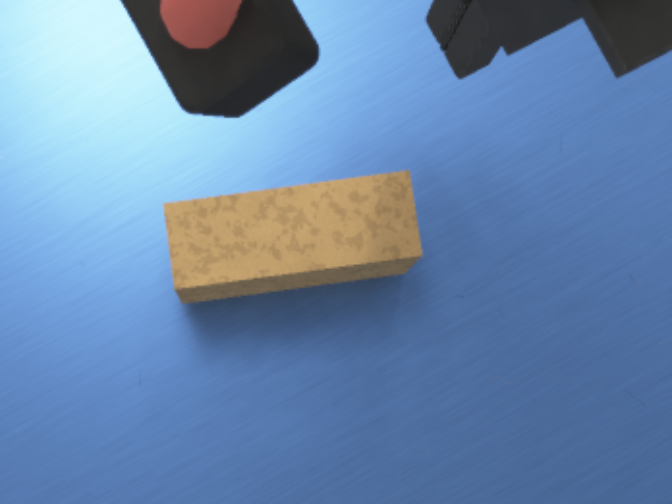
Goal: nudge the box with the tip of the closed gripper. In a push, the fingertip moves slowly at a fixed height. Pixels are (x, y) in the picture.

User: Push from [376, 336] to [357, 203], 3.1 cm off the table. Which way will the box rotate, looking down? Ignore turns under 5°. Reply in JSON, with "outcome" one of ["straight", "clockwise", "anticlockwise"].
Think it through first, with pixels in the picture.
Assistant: In the picture, it goes mostly up.
The center of mass is at [289, 240]. Projected to the push's height, it's at [290, 235].
The push's line passes right of the center of mass.
Pushing up, right of the center of mass, turns it counterclockwise.
Answer: {"outcome": "anticlockwise"}
